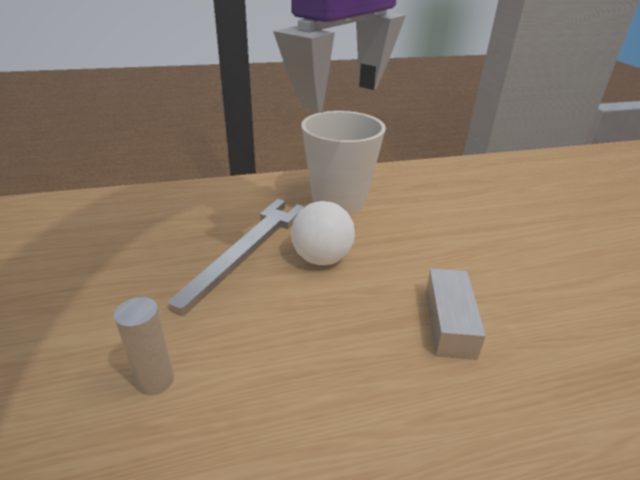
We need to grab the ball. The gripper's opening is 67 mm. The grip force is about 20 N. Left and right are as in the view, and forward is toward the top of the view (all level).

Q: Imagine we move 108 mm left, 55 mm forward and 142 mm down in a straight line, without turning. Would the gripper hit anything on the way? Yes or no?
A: No
